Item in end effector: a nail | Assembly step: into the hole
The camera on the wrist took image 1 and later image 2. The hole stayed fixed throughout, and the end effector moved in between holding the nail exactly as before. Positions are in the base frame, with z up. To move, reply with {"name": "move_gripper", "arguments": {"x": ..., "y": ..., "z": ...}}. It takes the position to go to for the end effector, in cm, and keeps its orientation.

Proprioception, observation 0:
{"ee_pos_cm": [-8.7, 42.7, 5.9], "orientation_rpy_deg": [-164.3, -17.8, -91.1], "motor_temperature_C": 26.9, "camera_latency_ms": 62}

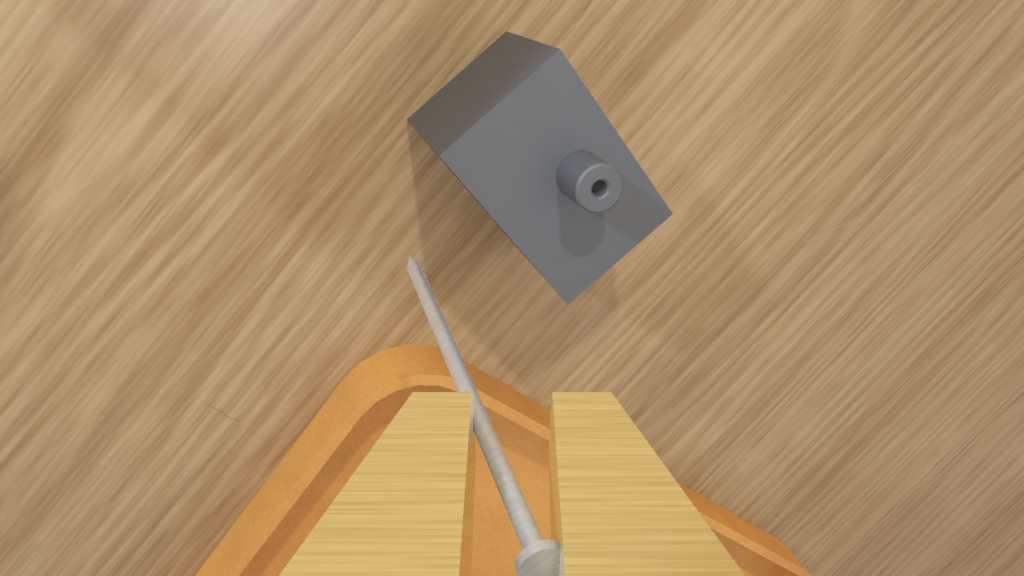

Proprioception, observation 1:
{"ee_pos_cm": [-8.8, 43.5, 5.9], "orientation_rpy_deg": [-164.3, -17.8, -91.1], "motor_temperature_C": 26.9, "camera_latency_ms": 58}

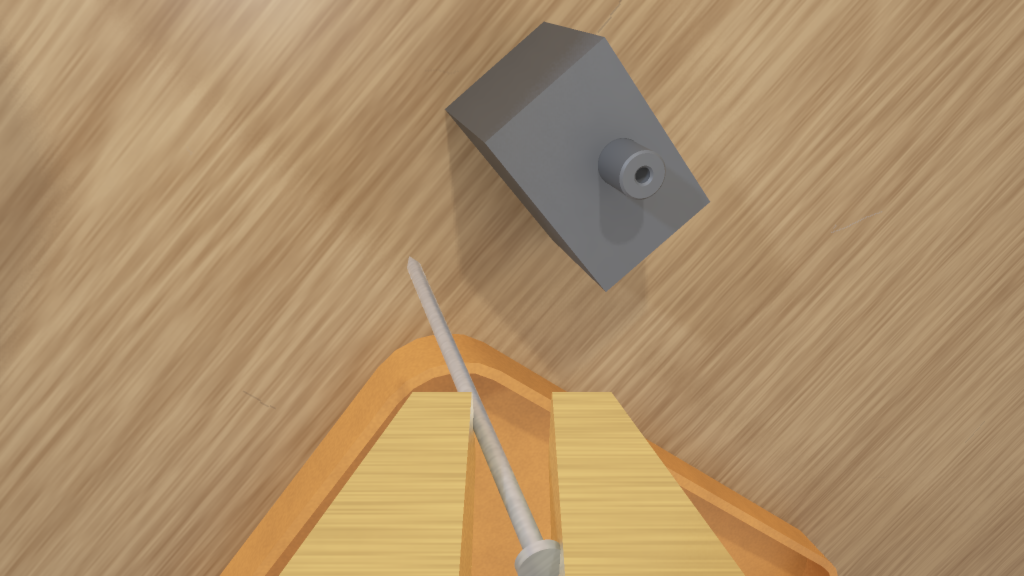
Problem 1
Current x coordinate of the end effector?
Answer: -8.8 cm
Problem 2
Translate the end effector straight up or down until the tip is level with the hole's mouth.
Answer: {"name": "move_gripper", "arguments": {"x": -8.8, "y": 43.5, "z": 5.7}}
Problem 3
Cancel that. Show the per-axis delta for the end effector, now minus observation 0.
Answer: [-0.1, 0.8, 0.0]
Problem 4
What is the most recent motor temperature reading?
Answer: 26.9 C
